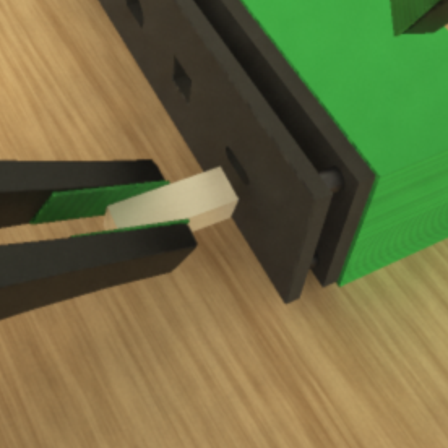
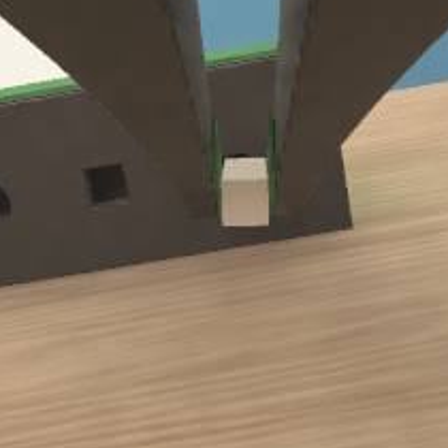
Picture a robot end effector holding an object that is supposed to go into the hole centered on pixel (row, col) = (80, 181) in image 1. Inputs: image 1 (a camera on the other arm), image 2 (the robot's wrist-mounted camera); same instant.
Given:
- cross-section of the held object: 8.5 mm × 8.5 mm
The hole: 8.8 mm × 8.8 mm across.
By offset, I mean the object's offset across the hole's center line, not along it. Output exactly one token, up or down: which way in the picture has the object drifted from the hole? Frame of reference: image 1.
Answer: down
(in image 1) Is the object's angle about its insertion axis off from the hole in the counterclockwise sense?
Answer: No.
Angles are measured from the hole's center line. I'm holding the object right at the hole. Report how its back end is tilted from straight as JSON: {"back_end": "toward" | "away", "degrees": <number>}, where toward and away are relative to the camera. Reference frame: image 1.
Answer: {"back_end": "toward", "degrees": 2.3}
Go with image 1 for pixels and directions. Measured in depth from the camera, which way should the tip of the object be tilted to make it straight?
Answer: Toward the camera
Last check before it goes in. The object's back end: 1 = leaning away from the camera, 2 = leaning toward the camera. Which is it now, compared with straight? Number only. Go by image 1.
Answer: 2
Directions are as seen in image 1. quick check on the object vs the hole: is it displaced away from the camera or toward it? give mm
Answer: toward the camera, 15 mm
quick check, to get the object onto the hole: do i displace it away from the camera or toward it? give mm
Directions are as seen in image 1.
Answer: away from the camera, 15 mm
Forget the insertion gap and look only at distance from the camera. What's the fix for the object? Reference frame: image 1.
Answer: Move it away from the camera.
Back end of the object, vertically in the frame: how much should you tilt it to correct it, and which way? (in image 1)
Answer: 1.5°, down
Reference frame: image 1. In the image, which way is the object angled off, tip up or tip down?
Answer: Tip down
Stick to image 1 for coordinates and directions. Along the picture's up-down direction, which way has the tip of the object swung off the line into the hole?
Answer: Downward
